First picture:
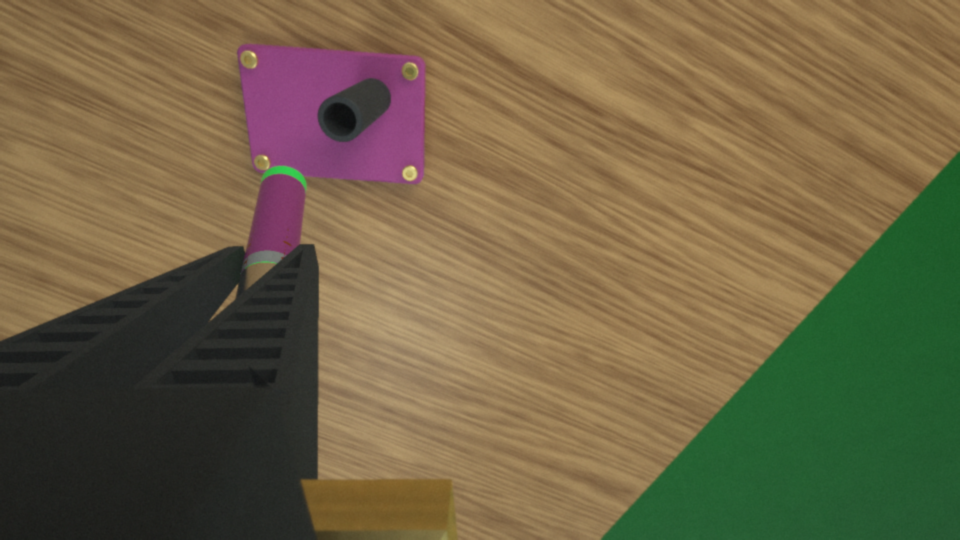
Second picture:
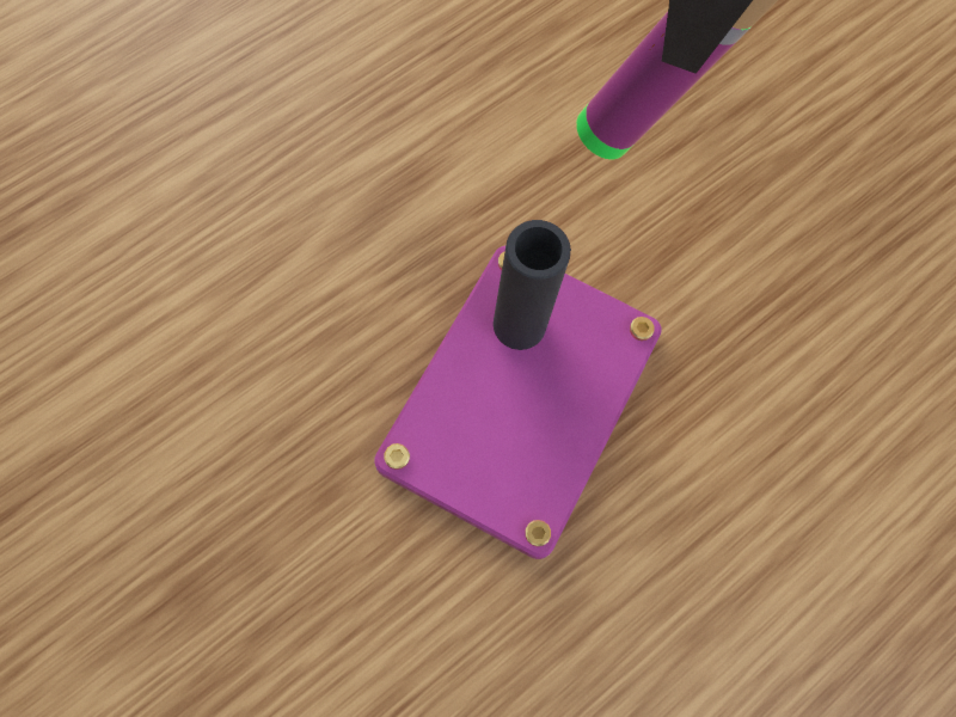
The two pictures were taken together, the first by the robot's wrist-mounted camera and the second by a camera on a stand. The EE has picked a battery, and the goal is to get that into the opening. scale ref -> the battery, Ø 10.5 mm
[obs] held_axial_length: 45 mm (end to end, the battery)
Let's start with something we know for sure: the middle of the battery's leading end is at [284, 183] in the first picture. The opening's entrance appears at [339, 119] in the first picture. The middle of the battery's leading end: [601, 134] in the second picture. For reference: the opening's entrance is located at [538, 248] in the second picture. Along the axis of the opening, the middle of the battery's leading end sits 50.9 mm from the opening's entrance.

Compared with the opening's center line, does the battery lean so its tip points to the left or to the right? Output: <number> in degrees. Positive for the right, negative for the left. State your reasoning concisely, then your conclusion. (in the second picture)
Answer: Tip at [601, 134]
10 mm back along its center line: [633, 100]
If it were straight, that would be at [612, 100]
The difference has a component of 20.6 px to the right
At about 6.12 px/mm, that's 20.6 / 6.12 = 3.4 mm
Its tail end leans asin(3.4 / 10) = 20° that way, so its tip points to the left
Final answer: -20

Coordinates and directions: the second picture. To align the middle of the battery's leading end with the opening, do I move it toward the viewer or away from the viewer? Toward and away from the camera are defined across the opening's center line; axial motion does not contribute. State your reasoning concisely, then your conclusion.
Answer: The second picture: tip at [601, 134], opening at [538, 248]
The first picture: tip at [284, 183], opening at [339, 119]
Let g be the gap along the axis, d the offset away from the second picture's camera, and s the offset to the right in the second picture
s ≈ 5.9 mm
In the second picture it looks 21.6 mm out along the axis: 0.45 g + 0.89 d - 0.03 s = 21.6
In the first picture it looks 20.3 mm out along the axis: 0.34 g - 0.87 d + 0.36 s = 20.3
Solving: g = 50.6 mm, d = -1.1 mm
Final answer: Away

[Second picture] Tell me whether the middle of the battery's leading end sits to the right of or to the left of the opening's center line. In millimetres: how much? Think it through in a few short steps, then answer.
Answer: Tip at [601, 134], opening at [538, 248]
Gap along the axis ≈ 50.9 mm
Pushed straight in, it lands at [562, 259]
Its miss has a component of 25.7 px to the right
Scale that way ≈ 4.37 px/mm
Offset = 25.7 / 4.37 = 5.9 mm
Final answer: Right, 5.9 mm

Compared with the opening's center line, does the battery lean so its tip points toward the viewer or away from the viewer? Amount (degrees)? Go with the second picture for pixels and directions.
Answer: Toward, 9°
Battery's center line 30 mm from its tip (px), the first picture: [270, 266]
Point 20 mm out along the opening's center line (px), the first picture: [320, 132]
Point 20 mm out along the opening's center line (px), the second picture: [549, 206]
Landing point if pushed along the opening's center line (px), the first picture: [341, 137]
